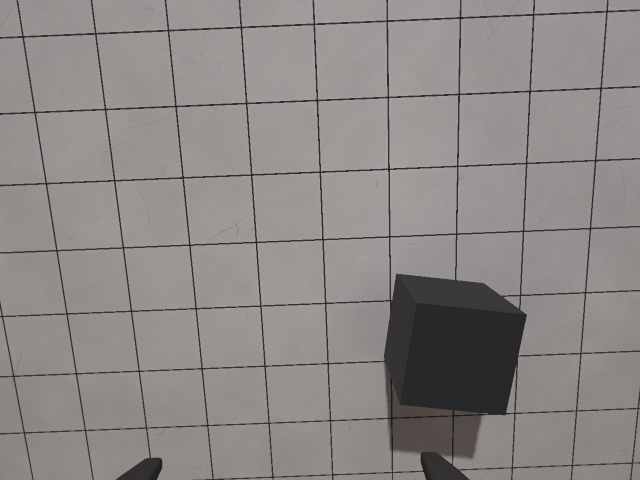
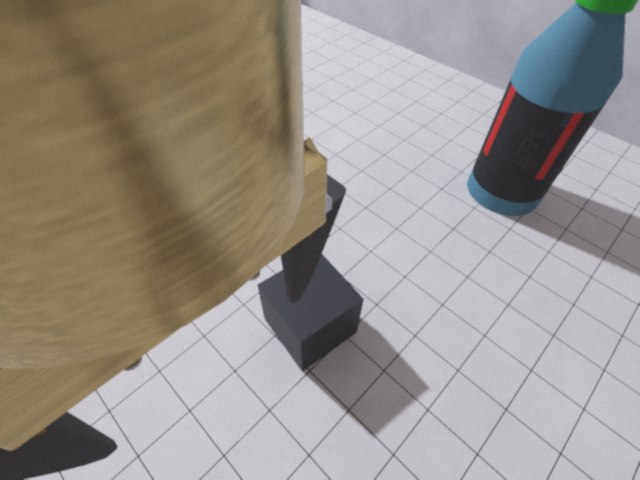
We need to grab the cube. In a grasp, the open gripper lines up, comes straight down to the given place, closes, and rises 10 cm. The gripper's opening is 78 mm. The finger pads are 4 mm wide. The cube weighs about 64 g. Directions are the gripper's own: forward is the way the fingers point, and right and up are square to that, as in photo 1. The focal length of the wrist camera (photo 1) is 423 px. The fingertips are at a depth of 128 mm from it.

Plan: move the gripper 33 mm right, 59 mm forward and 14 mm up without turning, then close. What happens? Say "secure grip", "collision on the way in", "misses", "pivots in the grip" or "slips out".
collision on the way in
